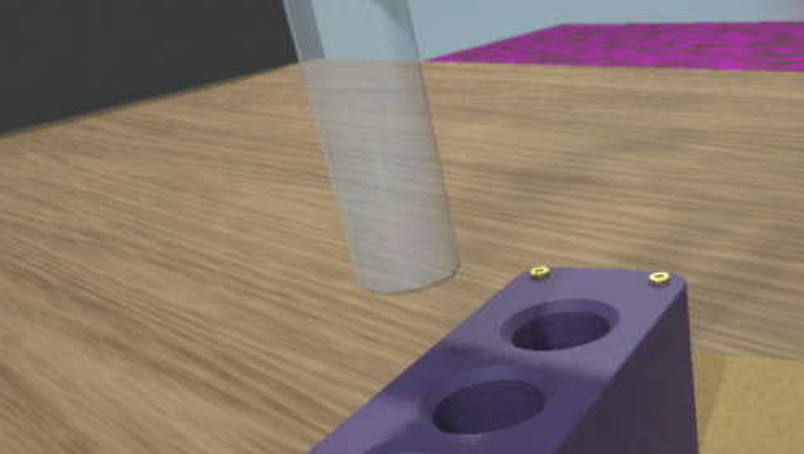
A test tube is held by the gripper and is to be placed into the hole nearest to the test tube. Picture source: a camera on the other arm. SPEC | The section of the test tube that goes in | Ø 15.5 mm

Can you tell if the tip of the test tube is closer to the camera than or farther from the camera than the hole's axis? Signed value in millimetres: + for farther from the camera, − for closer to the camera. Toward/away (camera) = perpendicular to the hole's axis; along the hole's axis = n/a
5
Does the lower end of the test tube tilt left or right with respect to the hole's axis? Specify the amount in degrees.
0°
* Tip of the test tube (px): x=411, y=276
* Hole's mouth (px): x=486, y=397
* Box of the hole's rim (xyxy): [429, 370, 543, 427]
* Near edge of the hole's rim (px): x=494, y=425
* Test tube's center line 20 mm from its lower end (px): x=379, y=143
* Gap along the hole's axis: 20 mm
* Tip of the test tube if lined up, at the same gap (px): x=462, y=278
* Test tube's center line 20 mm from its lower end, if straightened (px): x=380, y=143
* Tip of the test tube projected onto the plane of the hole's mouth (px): x=437, y=392
